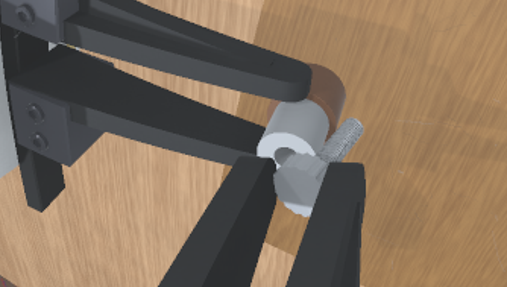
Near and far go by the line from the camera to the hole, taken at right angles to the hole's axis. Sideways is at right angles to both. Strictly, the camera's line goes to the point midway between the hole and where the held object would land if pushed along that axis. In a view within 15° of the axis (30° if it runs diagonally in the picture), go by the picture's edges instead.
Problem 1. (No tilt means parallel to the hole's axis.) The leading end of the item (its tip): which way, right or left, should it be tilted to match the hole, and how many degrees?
Left, 15°
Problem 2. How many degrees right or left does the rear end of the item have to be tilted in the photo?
15° right.
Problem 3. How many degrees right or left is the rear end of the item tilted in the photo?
15° left.
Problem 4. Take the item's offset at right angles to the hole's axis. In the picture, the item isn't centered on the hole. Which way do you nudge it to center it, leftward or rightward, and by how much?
Leftward, 9.7 mm
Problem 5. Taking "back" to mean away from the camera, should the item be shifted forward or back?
back
